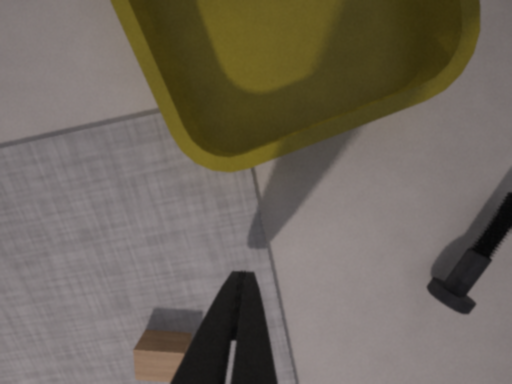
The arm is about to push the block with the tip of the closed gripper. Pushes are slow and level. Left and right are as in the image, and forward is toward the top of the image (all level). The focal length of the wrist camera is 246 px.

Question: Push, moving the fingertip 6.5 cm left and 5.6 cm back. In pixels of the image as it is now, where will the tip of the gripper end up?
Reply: [146, 350]

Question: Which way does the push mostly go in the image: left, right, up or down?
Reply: left

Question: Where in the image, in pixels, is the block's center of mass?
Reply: [164, 355]

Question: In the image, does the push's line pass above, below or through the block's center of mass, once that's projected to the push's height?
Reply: Above it

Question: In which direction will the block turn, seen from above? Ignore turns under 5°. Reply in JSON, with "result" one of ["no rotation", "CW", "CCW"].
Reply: {"result": "CCW"}
